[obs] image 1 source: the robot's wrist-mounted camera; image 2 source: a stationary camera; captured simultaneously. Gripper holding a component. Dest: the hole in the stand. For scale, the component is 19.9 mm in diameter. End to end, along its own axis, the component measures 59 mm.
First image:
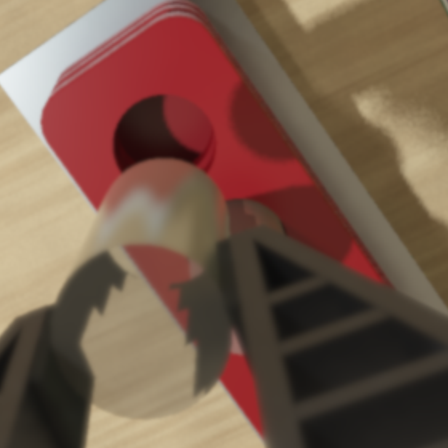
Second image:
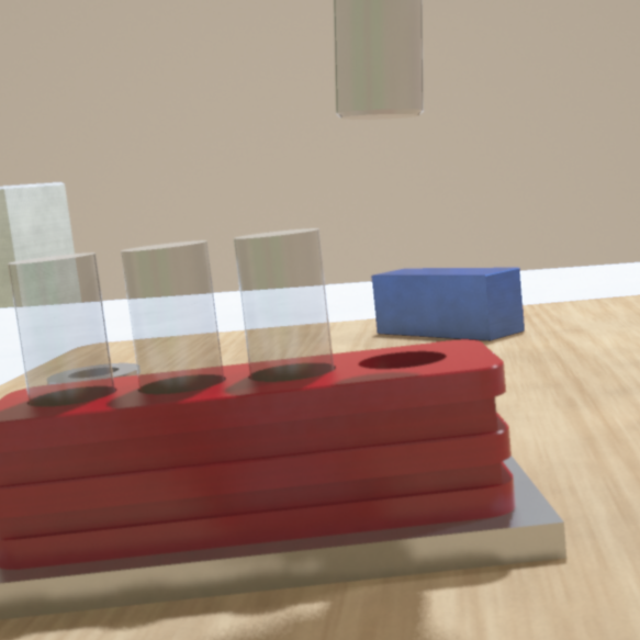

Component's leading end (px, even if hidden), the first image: (164, 220)
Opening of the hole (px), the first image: (164, 145)
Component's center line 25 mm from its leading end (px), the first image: (156, 258)
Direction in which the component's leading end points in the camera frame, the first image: [0.10, -0.14, 0.99]
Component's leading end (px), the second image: (379, 116)
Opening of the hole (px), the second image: (402, 359)
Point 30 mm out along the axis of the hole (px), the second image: (389, 232)
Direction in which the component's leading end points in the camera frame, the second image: [0.03, 0.99, 0.15]
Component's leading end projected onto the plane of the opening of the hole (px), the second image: (403, 359)
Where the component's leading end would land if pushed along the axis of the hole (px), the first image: (164, 144)

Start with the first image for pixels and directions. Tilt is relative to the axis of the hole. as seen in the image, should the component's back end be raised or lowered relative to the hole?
it should be lowered.
